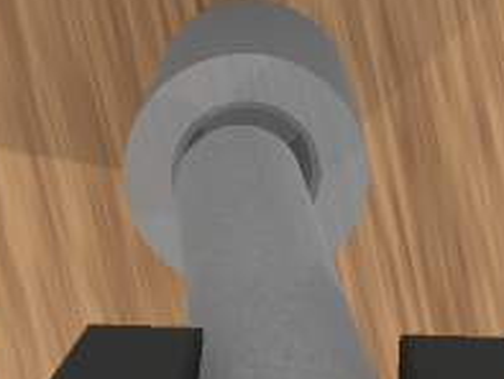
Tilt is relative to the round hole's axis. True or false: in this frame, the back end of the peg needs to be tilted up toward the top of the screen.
True
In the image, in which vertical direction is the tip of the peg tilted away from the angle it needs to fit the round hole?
Up
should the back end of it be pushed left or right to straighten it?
left
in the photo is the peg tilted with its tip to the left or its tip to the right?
left
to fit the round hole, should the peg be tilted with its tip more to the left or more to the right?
right
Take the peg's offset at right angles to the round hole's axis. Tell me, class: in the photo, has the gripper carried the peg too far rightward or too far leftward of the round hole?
It has carried it too far leftward.
